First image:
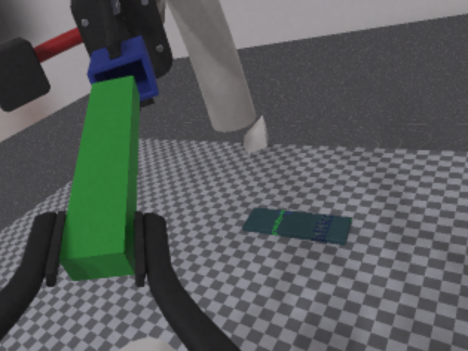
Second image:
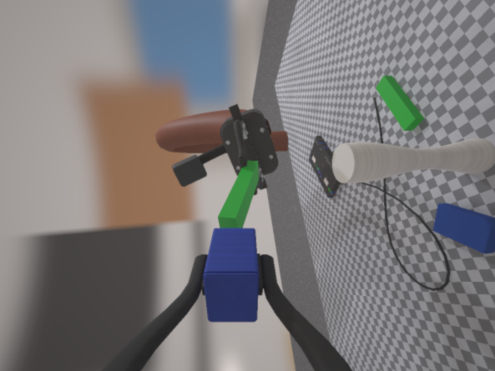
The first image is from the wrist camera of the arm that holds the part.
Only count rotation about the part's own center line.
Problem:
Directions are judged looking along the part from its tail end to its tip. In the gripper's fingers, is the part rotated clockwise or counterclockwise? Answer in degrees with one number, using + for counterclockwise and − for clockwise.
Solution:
16

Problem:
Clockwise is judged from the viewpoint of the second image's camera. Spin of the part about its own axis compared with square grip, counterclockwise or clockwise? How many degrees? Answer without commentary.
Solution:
16 degrees clockwise
